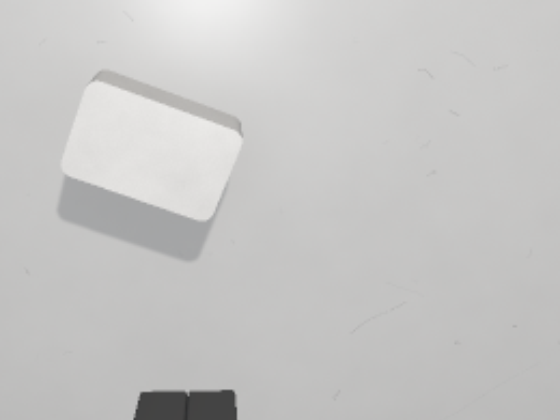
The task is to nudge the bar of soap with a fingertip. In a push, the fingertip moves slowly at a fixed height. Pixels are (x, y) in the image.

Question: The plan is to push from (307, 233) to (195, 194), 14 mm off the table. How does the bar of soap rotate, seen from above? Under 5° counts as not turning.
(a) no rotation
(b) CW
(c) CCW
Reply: b
